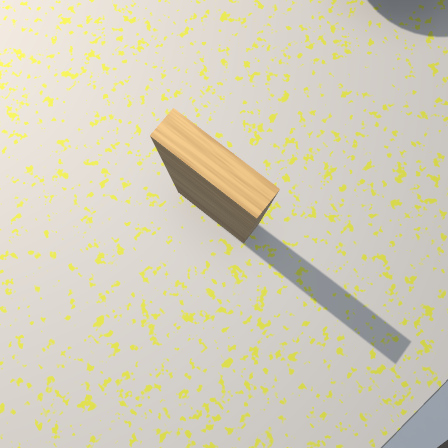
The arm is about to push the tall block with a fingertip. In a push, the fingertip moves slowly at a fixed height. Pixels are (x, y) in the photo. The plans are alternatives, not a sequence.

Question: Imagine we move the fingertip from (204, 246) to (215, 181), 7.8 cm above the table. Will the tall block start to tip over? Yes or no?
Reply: Yes

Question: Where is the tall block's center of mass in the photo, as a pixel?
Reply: (216, 191)

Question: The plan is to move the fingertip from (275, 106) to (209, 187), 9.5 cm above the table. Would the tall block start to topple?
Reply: Yes.
